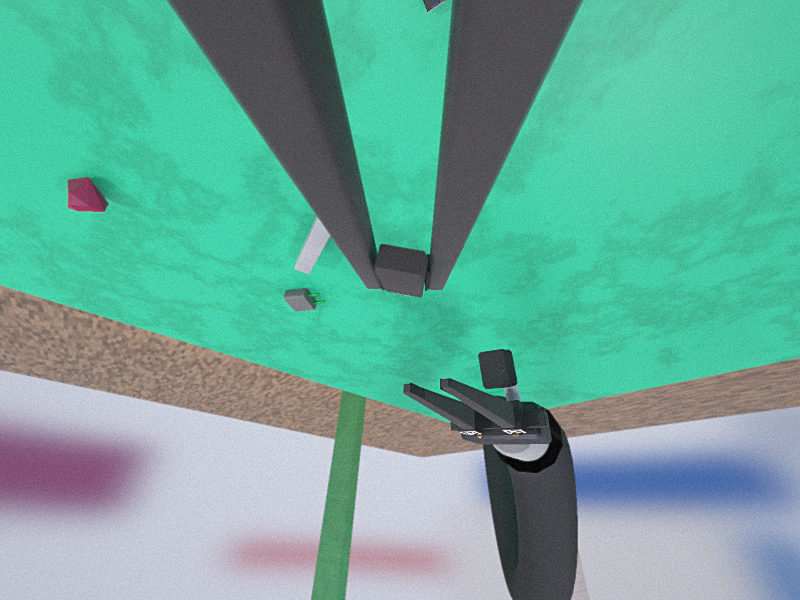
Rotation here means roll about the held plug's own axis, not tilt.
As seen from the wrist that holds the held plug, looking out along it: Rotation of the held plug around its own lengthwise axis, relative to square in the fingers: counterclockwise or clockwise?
clockwise
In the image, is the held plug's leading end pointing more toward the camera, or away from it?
away
